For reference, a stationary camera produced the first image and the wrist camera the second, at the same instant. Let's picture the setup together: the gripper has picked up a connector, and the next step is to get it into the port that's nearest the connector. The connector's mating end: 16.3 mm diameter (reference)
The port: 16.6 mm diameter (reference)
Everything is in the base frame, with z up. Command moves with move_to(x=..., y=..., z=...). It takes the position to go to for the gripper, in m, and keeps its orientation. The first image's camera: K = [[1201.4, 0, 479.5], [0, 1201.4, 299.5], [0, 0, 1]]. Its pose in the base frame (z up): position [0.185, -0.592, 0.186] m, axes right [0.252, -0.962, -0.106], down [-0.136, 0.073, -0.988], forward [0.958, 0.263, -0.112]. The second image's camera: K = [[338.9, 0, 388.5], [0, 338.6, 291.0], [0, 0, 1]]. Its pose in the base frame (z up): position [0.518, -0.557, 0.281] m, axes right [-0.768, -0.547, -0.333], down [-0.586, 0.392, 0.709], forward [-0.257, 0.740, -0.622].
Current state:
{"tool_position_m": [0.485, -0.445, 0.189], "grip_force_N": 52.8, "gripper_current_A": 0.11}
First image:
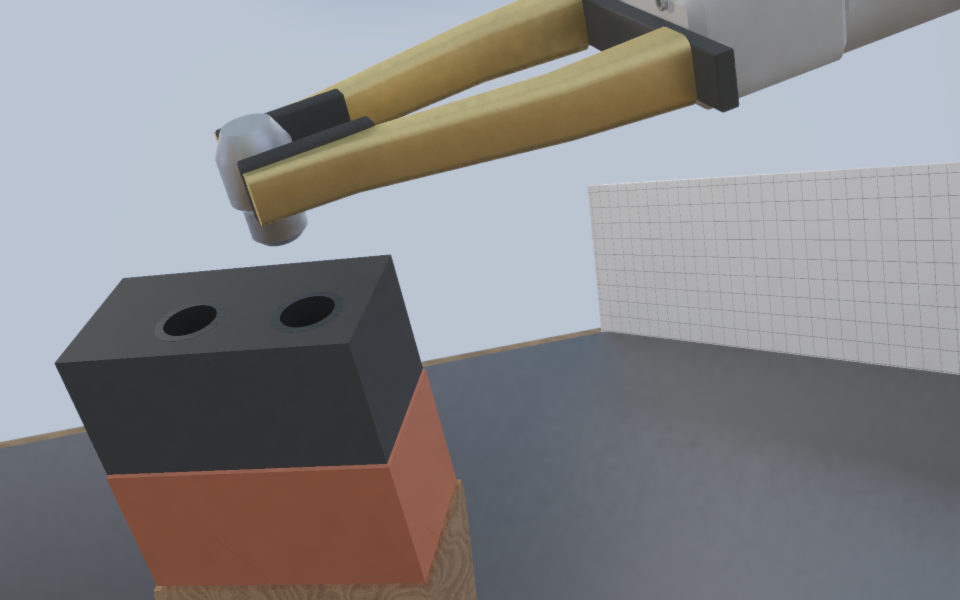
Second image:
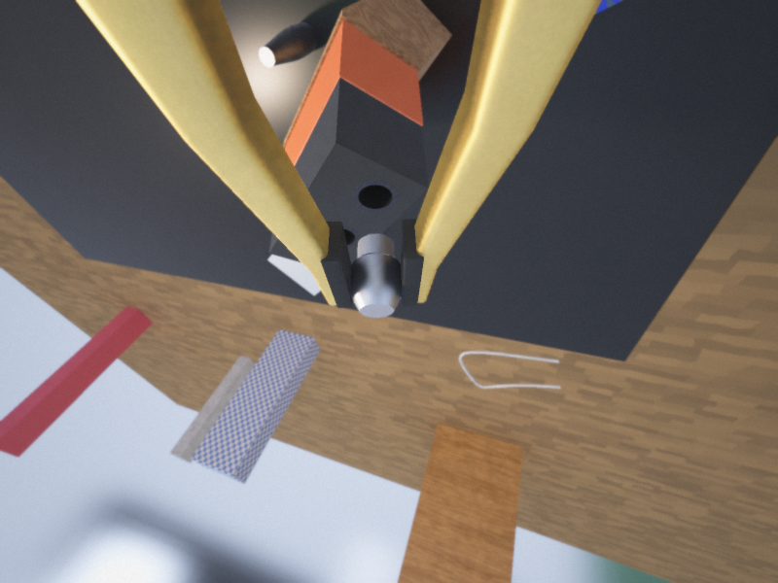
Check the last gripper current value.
0.11 A
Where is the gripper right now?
[0.485, -0.445, 0.189]
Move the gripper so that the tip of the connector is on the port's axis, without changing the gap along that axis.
move_to(x=0.485, y=-0.445, z=0.189)
